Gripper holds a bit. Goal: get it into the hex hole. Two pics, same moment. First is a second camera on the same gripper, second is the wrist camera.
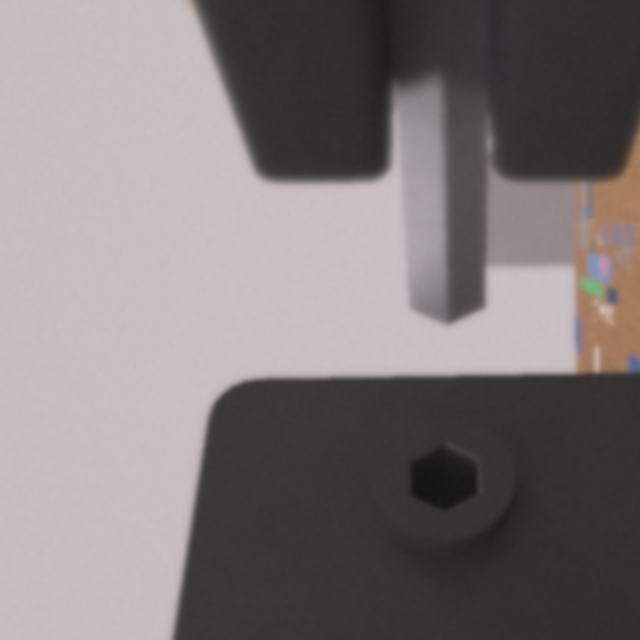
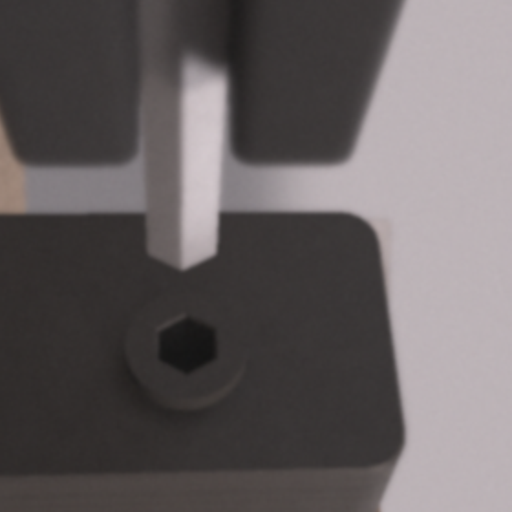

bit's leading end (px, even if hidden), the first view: (447, 295)
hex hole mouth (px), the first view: (444, 476)
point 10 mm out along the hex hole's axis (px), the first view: (444, 422)
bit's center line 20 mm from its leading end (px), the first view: (443, 127)
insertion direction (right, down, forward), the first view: [-0.04, 0.67, 0.74]
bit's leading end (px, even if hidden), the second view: (181, 240)
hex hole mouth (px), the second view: (186, 343)
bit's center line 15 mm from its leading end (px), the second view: (182, 142)
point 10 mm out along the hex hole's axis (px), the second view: (185, 301)
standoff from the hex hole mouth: 26.3 mm
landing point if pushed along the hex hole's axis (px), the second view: (183, 362)
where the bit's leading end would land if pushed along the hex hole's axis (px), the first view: (448, 455)

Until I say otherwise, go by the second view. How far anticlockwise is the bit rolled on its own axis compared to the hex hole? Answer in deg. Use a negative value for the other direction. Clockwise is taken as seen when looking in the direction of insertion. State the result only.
0

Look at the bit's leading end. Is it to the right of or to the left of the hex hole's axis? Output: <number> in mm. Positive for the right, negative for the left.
-0.4

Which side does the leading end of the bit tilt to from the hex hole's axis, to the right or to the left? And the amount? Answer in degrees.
left, 1°

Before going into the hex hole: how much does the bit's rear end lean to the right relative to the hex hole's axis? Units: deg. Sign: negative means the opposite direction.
1

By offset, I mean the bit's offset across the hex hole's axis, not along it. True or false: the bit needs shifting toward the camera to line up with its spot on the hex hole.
False

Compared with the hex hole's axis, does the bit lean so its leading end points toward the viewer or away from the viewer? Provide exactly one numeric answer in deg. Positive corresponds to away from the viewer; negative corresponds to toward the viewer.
-1
